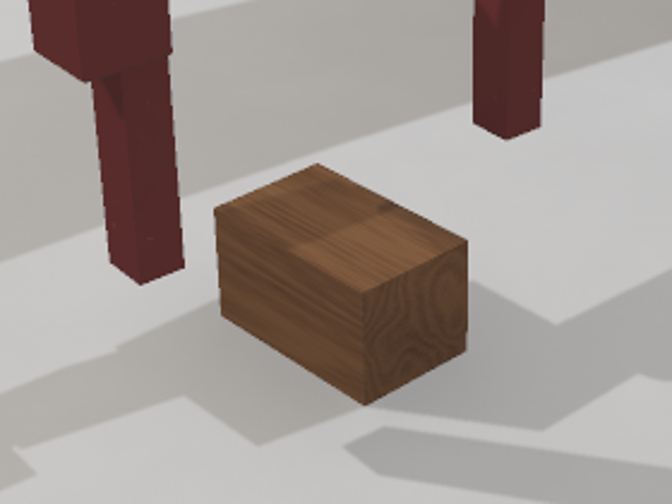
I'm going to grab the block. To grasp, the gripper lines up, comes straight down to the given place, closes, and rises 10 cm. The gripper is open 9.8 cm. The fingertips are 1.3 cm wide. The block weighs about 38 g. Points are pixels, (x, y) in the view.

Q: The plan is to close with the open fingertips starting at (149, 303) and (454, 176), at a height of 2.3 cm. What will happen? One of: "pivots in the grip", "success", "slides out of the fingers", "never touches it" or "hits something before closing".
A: success
